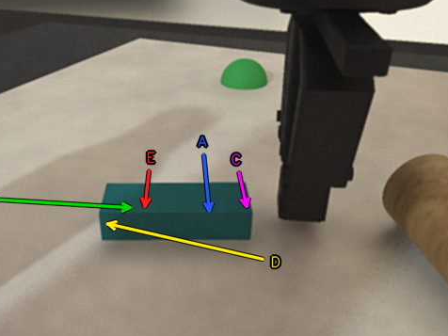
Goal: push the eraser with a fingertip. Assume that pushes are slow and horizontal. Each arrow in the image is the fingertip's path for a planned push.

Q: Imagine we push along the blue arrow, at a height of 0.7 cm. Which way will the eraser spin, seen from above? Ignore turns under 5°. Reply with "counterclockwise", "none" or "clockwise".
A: clockwise
